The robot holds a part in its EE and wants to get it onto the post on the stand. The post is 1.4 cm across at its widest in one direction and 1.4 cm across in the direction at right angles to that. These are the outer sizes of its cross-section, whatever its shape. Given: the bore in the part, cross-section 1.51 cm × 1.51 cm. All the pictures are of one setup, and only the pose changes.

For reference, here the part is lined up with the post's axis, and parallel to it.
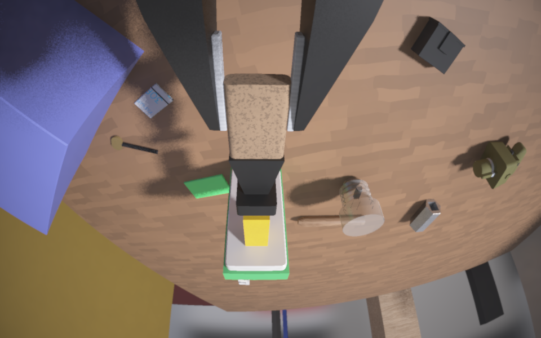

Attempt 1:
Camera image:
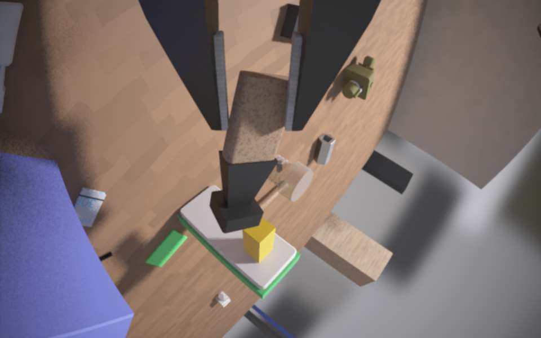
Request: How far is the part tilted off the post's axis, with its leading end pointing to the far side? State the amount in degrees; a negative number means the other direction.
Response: -13
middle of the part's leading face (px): (233, 215)
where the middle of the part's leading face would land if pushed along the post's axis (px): (237, 241)

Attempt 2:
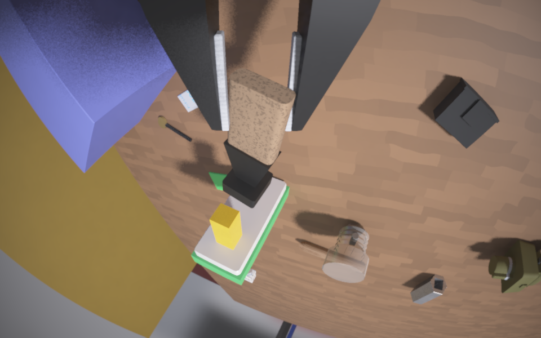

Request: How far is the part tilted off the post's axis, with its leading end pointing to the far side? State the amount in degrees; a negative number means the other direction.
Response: 11
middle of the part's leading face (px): (246, 186)
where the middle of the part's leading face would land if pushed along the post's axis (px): (248, 215)

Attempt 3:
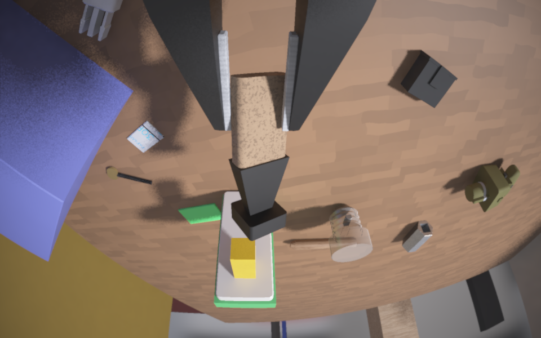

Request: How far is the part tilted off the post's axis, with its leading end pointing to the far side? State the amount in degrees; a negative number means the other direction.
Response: -16
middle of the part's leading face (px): (258, 222)
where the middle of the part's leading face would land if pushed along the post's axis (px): (257, 248)
